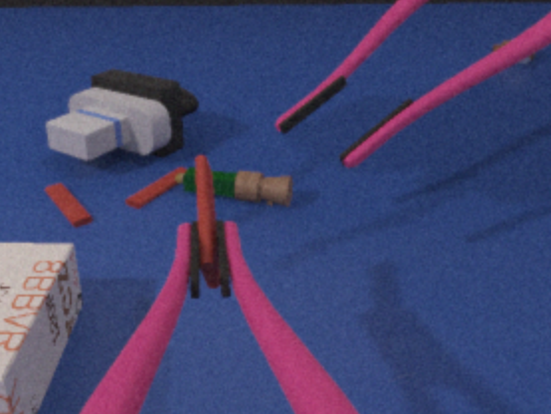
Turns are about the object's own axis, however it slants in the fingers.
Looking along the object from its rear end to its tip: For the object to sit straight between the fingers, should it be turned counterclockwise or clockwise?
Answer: Clockwise

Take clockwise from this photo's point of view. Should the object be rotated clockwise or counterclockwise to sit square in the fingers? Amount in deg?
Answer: 13° clockwise

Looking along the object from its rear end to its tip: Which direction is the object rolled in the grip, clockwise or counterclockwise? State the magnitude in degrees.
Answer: 13° counterclockwise

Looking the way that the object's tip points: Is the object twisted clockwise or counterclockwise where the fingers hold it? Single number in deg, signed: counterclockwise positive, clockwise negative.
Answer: +13
